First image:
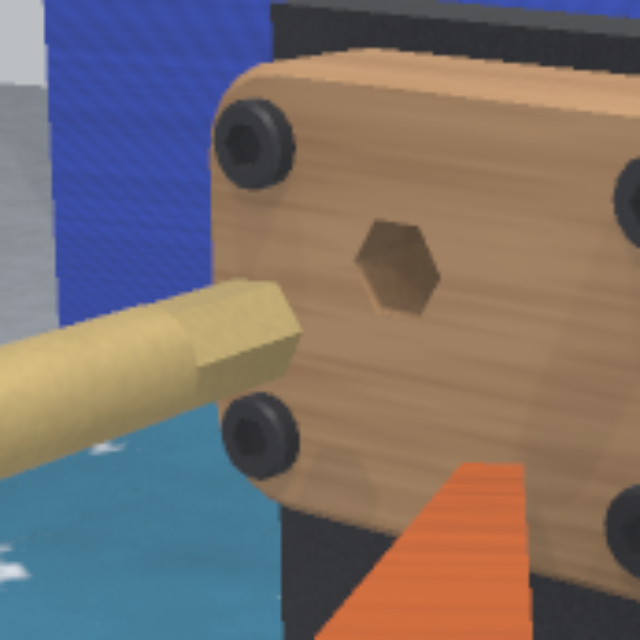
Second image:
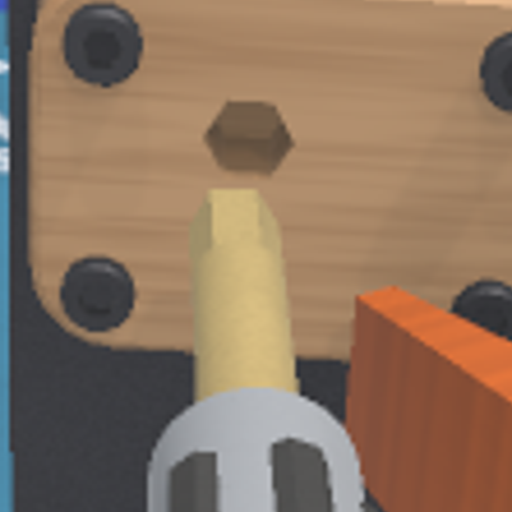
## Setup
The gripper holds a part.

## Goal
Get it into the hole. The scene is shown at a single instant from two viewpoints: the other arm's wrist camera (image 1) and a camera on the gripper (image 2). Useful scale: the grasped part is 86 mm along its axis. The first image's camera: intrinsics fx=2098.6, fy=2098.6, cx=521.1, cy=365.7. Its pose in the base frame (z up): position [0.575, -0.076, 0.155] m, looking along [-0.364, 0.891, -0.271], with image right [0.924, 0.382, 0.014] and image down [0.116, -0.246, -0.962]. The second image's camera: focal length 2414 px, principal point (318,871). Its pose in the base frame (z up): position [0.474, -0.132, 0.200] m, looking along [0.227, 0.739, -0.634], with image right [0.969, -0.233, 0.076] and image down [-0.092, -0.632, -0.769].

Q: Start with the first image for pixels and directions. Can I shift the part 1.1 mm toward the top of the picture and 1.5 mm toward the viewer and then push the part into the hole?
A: No. Swing the part's back end 2° away from the viewer, pivoting on its tip. Roll it 4° clockwise, as seen from its back end. Then make that move, and guide it straight in.
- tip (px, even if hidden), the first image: (263,326)
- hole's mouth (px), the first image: (396,269)
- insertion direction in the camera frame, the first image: [0.57, -0.22, 0.79]
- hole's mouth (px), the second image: (248,140)
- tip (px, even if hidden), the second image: (233,223)
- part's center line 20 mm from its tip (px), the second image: (243,350)
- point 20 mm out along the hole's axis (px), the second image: (248,252)
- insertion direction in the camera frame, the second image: [-0.02, -0.64, 0.77]
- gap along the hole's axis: 11.9 mm
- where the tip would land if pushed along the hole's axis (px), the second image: (234,158)
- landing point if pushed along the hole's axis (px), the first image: (384,289)
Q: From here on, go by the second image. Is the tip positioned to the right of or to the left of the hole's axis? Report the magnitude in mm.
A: 1.1 mm left
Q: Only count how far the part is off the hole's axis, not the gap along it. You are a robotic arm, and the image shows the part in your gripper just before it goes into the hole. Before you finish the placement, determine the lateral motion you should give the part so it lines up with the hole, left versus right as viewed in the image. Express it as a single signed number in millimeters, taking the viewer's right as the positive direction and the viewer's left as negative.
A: +1.1 mm
